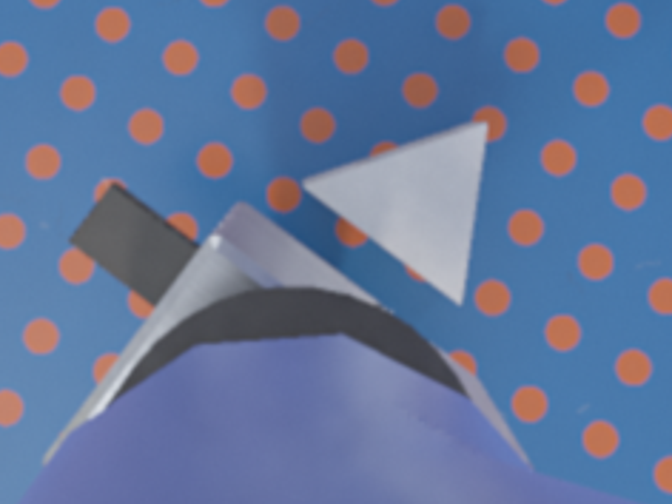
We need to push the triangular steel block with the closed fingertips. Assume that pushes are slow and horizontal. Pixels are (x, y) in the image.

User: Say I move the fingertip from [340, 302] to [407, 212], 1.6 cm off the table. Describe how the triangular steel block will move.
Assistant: It slides along with almost no turn.
